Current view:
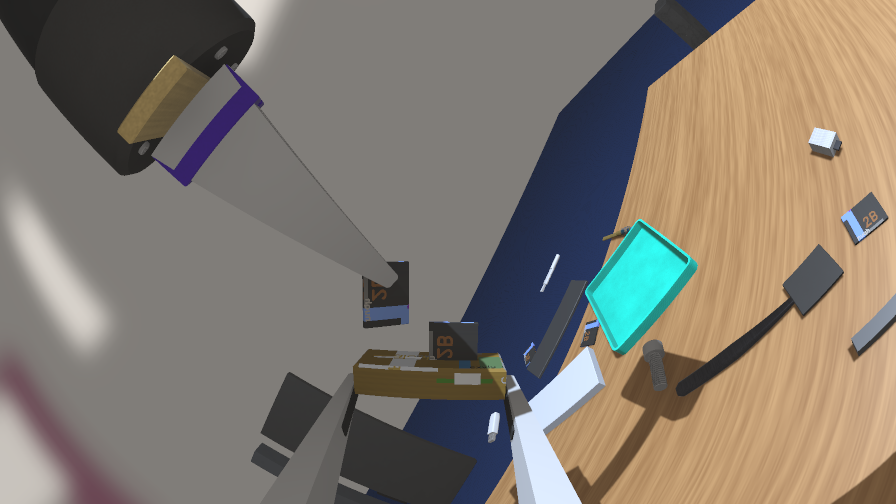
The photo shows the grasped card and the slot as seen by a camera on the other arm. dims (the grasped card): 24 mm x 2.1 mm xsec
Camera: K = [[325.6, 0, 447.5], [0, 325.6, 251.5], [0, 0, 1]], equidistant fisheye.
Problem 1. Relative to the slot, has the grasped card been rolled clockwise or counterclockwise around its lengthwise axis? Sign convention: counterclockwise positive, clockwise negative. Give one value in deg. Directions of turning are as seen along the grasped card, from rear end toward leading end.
36
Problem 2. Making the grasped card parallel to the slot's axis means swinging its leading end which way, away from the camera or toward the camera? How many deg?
0 degrees
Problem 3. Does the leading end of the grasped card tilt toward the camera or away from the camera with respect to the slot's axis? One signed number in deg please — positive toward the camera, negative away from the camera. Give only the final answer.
0
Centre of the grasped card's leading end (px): [386, 325]
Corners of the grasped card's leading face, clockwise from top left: [363, 327], [407, 322], [408, 323], [364, 328]
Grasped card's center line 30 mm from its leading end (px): [386, 265]
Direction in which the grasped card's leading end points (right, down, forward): [-0.01, 1.00, 0.01]
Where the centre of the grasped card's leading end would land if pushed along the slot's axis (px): [387, 356]
